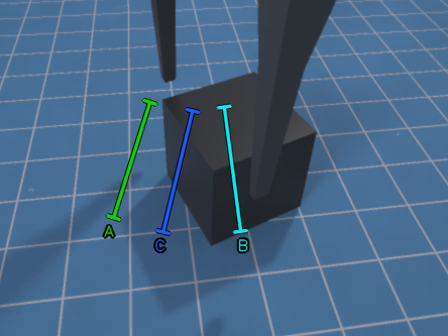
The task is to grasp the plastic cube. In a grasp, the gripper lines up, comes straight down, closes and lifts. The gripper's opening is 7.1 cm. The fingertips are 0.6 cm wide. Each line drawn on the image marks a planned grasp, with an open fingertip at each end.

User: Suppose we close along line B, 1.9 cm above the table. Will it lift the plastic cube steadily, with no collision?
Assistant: Yes
